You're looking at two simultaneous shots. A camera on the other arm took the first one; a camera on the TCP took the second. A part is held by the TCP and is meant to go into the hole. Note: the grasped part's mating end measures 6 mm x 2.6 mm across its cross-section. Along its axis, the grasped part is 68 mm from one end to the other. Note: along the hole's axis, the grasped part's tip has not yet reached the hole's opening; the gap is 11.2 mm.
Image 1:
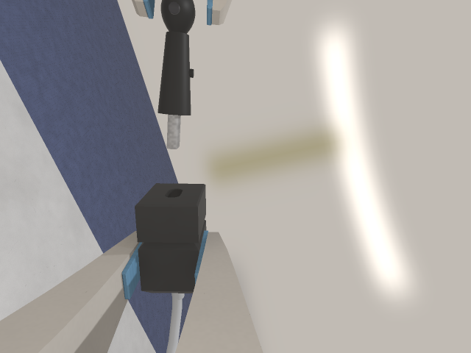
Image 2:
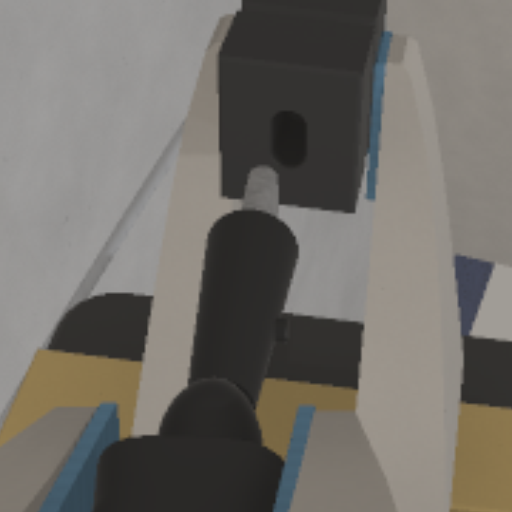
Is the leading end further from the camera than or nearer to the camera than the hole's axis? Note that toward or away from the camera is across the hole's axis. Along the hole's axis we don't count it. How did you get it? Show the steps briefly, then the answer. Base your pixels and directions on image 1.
Image 1: leading end at [173, 147], hole at [174, 192]
Image 2: leading end at [264, 191], hole at [288, 140]
Let g be the gap along the axis, d the offset away from image 1's camera, and s the offset to the right in image 1
s ≈ 0.3 mm
In image 1 it looks 11.3 mm out along the axis: 0.95 g + 0.31 d = 11.3
In image 2 it looks 5.1 mm out along the axis: 0.61 g - 0.72 d - 0.34 s = 5.1
Solving: g = 11.2 mm, d = 2.2 mm
=> further
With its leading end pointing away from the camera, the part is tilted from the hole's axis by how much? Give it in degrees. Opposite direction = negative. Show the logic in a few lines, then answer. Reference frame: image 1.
Leading end at [173, 147]
30 mm back along its center line: [178, 15]
If it were straight, that would be at [167, 14]
The difference has a component of 0.0 px further from the camera
At about 1.09 px/mm, that's 0.0 / 1.09 = 0.0 mm
Its back end leans asin(0.0 / 30) = 0° that way
=> 0
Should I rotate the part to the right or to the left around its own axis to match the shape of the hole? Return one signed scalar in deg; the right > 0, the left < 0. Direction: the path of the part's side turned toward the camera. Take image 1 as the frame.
-2
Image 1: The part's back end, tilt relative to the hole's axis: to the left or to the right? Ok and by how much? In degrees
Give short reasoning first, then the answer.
Leading end at [173, 147]
30 mm back along its center line: [178, 15]
If it were straight, that would be at [167, 14]
The difference has a component of 10.4 px to the right
At about 4.56 px/mm, that's 10.4 / 4.56 = 2.3 mm
Its back end leans asin(2.3 / 30) = 4° that way, so its leading end points to the left
=> 4° right
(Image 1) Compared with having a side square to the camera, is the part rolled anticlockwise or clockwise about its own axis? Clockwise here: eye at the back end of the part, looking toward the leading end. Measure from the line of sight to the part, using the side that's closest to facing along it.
clockwise
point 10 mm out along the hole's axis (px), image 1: [172, 153]
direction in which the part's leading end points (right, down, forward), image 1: [-0.09, 0.97, 0.24]
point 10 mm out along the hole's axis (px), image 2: [268, 202]
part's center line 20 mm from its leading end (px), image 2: [232, 347]
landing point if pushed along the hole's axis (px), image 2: [286, 122]
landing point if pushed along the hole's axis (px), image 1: [175, 190]
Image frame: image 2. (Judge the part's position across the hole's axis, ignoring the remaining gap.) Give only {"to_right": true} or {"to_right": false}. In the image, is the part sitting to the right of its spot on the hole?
{"to_right": false}
